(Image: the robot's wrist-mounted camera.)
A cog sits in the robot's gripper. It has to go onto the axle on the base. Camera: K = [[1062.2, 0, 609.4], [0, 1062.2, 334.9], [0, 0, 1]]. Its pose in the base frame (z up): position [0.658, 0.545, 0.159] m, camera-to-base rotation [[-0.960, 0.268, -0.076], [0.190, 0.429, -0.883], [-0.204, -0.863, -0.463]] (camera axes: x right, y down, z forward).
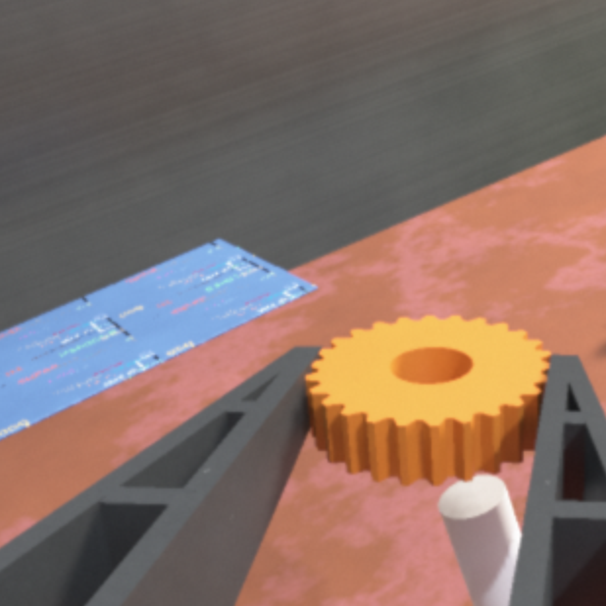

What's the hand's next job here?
Swing the cog's upper end 14° to the left, pivoting on its leading end. Move the cog 1.8 mm to the right and 4.2 mm toward the viewer. Then slide it straight on.
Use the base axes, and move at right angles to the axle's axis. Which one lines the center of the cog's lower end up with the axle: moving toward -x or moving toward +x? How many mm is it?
-x, 2.3 mm
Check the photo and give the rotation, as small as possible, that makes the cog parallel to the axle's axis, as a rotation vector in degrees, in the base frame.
[0, 14, 0]
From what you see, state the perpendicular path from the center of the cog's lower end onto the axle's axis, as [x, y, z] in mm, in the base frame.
[-2.3, 4.0, 0.0]
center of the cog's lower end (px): [434, 420]
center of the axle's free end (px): [471, 496]
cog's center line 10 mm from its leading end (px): [431, 365]
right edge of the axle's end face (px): [504, 484]
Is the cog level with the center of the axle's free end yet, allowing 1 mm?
no
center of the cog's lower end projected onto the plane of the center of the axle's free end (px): [456, 486]
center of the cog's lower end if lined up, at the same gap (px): [449, 429]
